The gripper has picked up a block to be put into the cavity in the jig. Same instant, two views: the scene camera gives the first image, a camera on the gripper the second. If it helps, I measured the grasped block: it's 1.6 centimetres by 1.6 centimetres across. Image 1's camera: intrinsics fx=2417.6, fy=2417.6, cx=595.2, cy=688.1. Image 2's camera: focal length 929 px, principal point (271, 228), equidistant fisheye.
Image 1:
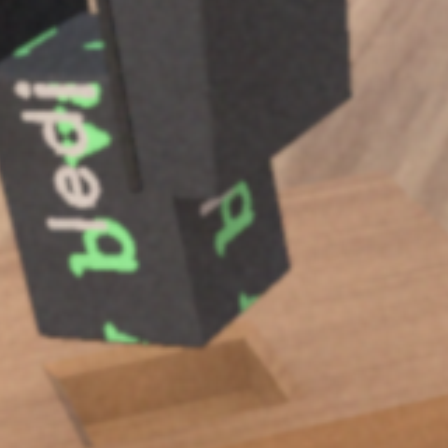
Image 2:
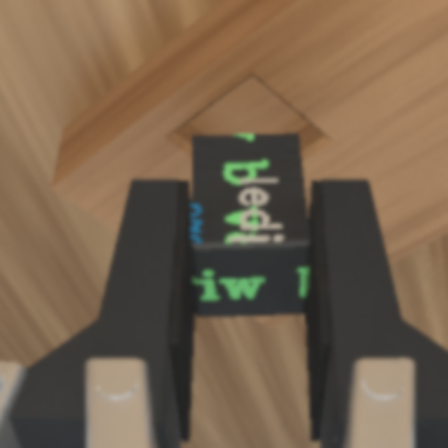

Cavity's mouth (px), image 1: (172, 380)
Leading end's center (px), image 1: (168, 307)
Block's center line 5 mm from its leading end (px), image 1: (156, 252)
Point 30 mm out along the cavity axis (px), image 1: (111, 41)
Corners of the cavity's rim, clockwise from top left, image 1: (55, 366), (242, 325), (293, 396), (95, 441)
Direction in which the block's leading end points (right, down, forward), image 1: [0.10, 0.84, 0.53]
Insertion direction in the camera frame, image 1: [0.07, 0.85, 0.53]
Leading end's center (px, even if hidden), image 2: (245, 170)
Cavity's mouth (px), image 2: (249, 139)
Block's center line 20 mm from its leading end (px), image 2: (250, 267)
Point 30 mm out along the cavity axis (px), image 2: (250, 284)
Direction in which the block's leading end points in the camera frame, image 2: [-0.05, -0.73, 0.69]
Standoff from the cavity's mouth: 6.8 mm
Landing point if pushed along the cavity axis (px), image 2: (245, 141)
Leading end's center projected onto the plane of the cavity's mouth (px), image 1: (180, 378)
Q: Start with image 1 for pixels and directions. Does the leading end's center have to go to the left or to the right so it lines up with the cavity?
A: Left
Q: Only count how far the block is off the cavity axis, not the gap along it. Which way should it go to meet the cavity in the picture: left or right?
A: Left
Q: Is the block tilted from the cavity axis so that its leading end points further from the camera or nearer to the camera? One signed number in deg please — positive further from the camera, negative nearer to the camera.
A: 0.1
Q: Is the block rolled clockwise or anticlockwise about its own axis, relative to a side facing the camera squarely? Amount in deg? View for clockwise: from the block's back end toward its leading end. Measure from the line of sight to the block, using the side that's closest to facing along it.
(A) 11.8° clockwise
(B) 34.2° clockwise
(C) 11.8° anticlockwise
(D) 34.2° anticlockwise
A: B
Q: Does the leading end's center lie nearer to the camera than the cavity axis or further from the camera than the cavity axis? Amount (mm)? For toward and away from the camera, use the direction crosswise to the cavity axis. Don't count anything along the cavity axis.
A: Further, 0.1 mm
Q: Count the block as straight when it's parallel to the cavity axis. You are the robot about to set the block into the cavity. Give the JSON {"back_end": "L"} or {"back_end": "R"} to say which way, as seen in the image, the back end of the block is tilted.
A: {"back_end": "L"}
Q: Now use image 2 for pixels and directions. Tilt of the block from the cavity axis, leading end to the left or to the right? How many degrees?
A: Left, 1.6°
